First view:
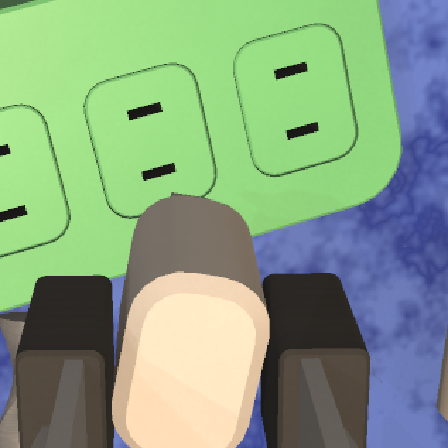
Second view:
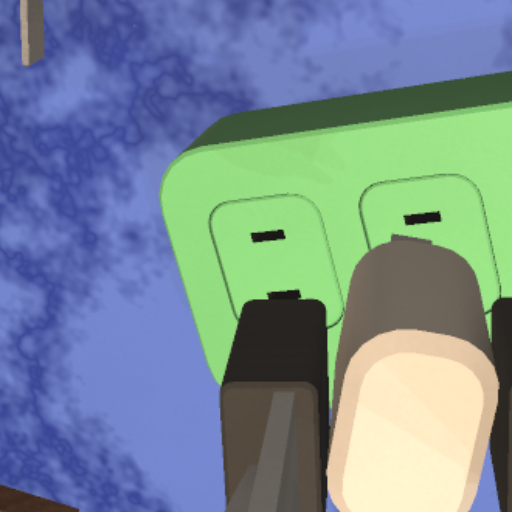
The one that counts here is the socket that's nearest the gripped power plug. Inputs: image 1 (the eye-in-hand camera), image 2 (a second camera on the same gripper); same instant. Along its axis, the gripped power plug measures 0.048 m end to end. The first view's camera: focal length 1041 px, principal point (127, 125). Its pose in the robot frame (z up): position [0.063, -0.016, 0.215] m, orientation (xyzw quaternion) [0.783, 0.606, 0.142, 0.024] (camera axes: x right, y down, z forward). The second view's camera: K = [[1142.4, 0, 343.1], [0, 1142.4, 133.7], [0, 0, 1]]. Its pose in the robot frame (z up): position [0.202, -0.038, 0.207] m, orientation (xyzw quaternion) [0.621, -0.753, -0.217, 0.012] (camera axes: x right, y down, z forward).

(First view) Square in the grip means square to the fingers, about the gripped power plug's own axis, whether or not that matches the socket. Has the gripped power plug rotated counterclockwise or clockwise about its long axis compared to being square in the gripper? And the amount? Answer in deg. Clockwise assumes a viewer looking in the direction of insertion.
Clockwise, 11.0°
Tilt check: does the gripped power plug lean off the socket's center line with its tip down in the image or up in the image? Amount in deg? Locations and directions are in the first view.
Up, 4.2°
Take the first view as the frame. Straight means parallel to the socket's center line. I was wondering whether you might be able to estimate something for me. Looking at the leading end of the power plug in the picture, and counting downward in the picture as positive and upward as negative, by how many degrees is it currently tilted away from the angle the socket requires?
-4.2°
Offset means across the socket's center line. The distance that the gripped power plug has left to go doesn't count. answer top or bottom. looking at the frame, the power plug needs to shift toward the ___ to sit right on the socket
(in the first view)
top
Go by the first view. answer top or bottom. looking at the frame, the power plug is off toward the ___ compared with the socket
bottom
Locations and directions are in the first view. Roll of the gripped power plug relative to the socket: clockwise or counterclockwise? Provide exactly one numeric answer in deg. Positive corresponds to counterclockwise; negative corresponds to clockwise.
-22.6
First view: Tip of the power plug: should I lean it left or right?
Left.
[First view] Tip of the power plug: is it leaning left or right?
Right.
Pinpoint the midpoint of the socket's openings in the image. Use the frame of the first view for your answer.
(151, 141)
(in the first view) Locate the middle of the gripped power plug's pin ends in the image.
(182, 232)
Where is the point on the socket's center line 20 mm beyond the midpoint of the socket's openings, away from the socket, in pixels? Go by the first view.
(176, 166)
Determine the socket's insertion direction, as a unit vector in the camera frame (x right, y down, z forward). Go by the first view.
[-0.19, -0.21, 0.96]
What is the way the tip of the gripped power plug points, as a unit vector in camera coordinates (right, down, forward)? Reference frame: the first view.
[0.03, -0.28, 0.96]
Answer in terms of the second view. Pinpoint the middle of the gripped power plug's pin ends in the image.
(403, 277)
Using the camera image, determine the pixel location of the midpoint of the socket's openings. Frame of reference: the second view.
(429, 249)
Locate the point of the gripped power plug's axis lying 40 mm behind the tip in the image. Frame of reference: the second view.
(410, 408)
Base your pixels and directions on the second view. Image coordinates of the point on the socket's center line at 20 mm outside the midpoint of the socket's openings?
(407, 301)
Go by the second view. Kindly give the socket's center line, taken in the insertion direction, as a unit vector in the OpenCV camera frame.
[0.25, -0.34, 0.91]
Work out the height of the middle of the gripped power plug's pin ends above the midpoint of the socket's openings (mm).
29.1 mm
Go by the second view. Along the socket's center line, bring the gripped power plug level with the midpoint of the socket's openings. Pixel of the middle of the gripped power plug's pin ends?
(436, 204)
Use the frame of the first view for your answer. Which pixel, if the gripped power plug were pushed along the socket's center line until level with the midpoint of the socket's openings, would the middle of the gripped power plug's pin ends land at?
(146, 187)
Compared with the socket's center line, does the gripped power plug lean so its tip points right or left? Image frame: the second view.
Left
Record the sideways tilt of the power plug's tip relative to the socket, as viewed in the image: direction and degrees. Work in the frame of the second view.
Left, 10.6°
